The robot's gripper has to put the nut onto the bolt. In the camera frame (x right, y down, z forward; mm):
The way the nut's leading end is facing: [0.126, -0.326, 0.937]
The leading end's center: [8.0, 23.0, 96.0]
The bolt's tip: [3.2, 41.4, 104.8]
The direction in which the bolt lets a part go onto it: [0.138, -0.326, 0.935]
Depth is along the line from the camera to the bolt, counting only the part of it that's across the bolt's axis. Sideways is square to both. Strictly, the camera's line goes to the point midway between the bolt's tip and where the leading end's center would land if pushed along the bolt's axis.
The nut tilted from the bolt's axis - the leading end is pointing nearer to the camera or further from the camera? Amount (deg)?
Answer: 0°
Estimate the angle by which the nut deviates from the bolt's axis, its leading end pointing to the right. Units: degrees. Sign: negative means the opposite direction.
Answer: -1
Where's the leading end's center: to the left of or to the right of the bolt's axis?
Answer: right
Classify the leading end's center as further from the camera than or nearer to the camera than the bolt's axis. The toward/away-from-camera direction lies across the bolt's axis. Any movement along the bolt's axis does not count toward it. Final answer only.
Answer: nearer
